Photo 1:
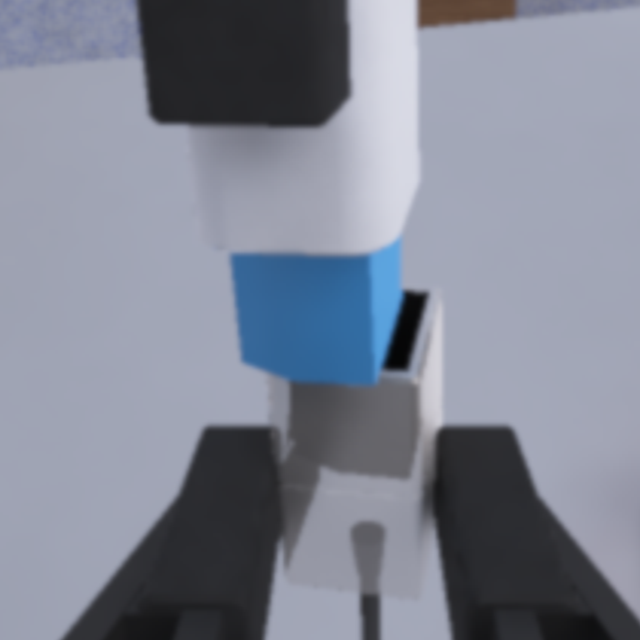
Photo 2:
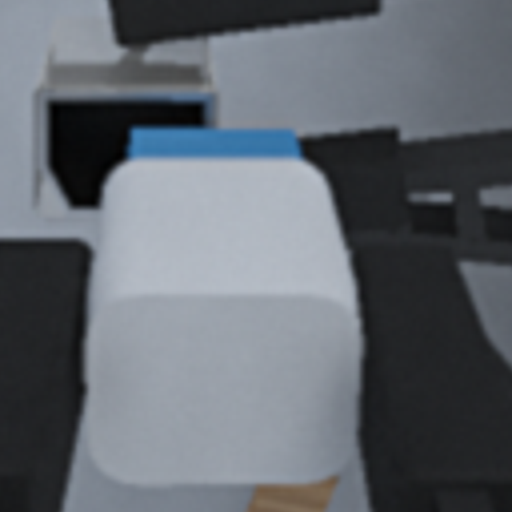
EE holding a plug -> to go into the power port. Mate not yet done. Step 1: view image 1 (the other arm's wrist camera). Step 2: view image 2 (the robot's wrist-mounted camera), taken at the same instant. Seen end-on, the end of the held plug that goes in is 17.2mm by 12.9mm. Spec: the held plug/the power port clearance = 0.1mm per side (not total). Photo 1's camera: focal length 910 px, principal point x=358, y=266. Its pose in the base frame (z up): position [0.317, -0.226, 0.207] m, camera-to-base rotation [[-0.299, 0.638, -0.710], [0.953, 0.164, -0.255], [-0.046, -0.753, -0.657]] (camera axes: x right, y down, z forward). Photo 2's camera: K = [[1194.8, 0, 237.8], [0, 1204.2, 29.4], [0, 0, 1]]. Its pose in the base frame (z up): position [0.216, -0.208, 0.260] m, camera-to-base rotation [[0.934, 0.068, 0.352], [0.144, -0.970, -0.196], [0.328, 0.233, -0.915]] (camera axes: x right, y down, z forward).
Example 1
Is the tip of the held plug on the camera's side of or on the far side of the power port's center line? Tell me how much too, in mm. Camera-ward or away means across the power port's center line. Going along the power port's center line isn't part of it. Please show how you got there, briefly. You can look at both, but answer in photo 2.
Photo 2: tip at x=212, y=183, power port at x=125, y=155
Photo 1: tip at x=323, y=336, power port at x=359, y=325
Let g be the gap along the axis, d the offset away from photo 2's camera, and s the offset to the right in photo 2
s ≈ 9.4 mm
In photo 2 it looks 2.5 mm out along the axis: 0.37 g + 0.92 d - 0.09 s = 2.5
In photo 1 it looks -1.0 mm out along the axis: 0.87 g + 0.08 d - 0.49 s = -1.0
Solving: g = 4.0 mm, d = 2.0 mm
Answer: Far side, 2.0 mm
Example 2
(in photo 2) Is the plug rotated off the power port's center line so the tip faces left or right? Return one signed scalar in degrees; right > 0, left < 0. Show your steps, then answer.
Tip at x=212, y=183
30 mm back along its center line: x=220, y=329
If it were straight, that would be at x=230, y=325
The difference has a component of 9.7 px left
At about 11.86 px/mm, that's 9.7 / 11.86 = 0.8 mm
Its tail end leans asin(0.8 / 30) = 2° that way, so its tip points right
Answer: 2
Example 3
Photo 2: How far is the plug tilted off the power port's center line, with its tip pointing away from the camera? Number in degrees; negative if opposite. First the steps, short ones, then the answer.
If it were straight, the plug would be seen about 23° from end-on
It's seen about 24° from end-on
Its tail end leans 24 - 23 = 1° away from the camera, so its tip points towards the camera
Answer: -1
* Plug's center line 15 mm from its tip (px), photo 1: x=314, y=189
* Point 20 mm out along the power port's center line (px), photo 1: x=353, y=146
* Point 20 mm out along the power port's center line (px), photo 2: x=121, y=235
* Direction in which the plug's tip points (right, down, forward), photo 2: [-0.04, -0.29, 0.96]
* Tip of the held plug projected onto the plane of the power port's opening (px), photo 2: x=211, y=169
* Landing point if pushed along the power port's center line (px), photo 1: x=325, y=371
